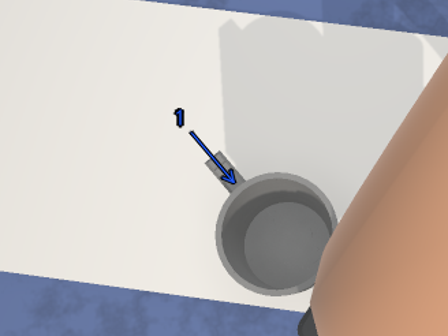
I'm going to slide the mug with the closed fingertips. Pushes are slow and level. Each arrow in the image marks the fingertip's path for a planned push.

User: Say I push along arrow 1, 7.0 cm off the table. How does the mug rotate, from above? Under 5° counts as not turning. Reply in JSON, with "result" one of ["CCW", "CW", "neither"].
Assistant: {"result": "neither"}
